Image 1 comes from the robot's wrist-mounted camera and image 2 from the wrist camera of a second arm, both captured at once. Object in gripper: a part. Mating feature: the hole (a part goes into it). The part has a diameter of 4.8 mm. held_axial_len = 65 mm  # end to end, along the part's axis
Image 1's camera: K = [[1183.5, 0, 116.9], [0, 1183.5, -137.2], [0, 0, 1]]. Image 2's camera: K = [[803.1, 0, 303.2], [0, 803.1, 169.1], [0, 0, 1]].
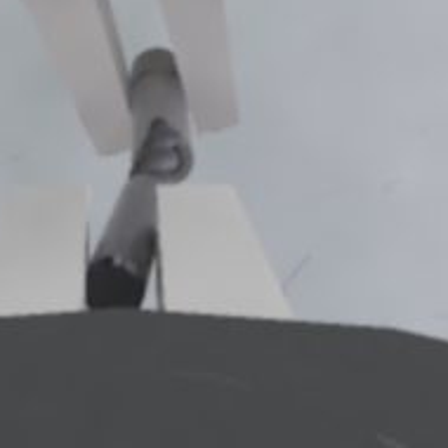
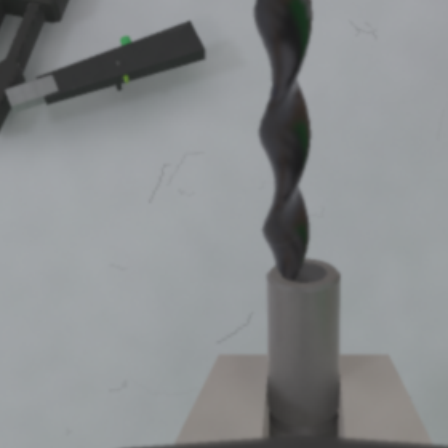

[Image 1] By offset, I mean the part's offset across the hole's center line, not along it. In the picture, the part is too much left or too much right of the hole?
Too much right

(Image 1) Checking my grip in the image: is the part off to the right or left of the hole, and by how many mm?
Right, 0.6 mm

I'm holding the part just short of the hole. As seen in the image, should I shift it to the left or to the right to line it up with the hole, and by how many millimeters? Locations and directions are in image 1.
To the left, 0.6 mm

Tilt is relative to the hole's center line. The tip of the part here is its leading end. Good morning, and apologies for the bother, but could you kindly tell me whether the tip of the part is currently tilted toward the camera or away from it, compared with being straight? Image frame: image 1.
Away

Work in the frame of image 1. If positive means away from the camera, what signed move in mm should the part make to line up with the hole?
+6.4 mm

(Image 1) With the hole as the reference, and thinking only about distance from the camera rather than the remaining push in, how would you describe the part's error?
Closer to the camera than the target

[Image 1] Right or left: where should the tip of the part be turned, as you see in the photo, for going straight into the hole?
left

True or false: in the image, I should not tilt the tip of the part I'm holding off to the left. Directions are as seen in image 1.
False
